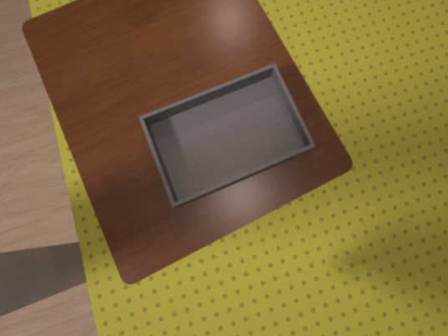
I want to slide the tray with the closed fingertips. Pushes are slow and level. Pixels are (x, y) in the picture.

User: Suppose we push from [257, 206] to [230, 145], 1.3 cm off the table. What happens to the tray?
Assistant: It slides along with almost no turn.
